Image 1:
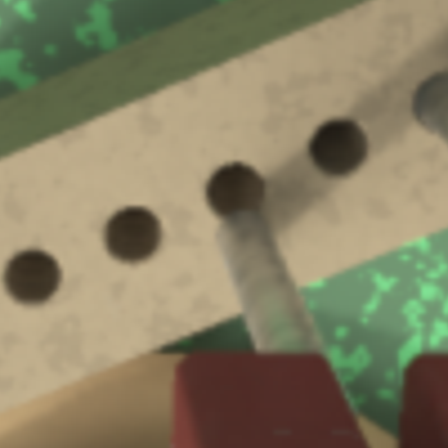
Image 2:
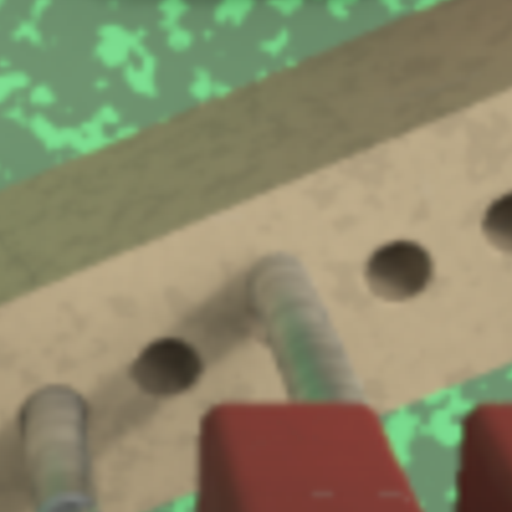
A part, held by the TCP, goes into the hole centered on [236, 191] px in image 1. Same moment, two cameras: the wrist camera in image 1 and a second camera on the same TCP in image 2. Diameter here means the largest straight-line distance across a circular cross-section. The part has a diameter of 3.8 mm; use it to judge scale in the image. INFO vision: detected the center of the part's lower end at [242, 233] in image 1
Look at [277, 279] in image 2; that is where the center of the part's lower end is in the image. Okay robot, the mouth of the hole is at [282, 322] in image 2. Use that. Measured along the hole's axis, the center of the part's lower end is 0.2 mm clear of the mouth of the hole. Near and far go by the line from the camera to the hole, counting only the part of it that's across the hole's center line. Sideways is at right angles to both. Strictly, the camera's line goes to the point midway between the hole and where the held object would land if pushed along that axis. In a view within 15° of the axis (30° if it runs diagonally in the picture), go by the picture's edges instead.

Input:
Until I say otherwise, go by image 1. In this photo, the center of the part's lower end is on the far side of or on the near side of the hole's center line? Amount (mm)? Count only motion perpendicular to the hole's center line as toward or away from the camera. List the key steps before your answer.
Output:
Image 1: leading end at [242, 233], hole at [236, 191]
Image 2: leading end at [277, 279], hole at [282, 322]
Let g be the gap along the axis, d the offset away from image 1's camera, and s the offset to the right in image 1
s ≈ -0.8 mm
In image 1 it looks 2.9 mm out along the axis: 0.3 g + 0.95 d + 0.01 s = 2.9
In image 2 it looks -2.6 mm out along the axis: 0.45 g - 0.89 d + 0.02 s = -2.6
Solving: g = 0.2 mm, d = 3.0 mm
Answer: far side, 3.0 mm

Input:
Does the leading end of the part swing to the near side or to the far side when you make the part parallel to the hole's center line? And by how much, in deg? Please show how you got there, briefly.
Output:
Leading end at [242, 233]
10 mm back along its center line: [265, 288]
If it were straight, that would be at [262, 280]
The difference has a component of 8.3 px to the far side
At about 14.58 px/mm, that's 8.3 / 14.58 = 0.6 mm
Its tail end leans asin(0.6 / 10) = 3° that way, so its leading end points to the near side
Answer: far side, 3°
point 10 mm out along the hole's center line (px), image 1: [255, 234]
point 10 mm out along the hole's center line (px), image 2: [311, 396]
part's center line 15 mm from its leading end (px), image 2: [318, 377]
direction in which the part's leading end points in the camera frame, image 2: [-0.02, -0.31, 0.95]
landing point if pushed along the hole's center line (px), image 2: [276, 277]
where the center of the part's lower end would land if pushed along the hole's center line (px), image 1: [241, 232]
